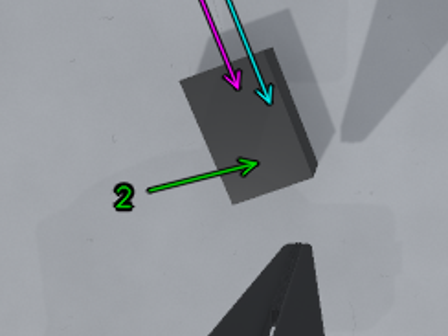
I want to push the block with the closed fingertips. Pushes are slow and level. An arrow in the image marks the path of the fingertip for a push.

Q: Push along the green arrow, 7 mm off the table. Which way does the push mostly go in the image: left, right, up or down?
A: right

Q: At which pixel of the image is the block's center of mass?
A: (253, 124)

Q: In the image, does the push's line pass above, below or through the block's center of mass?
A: Below it

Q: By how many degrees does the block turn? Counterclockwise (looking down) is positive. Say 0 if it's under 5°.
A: 27
